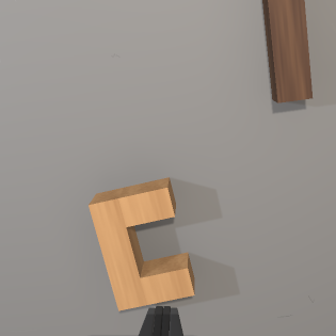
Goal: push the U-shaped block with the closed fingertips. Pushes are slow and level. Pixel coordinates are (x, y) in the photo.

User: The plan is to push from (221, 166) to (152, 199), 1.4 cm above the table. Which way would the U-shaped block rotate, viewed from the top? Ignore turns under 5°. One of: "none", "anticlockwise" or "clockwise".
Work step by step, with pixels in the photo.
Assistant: In the photo, it goes mostly left.
The center of mass is at (138, 244).
The push's line passes above the center of mass.
Pushing left, above the center of mass, turns it counterclockwise.
Answer: anticlockwise
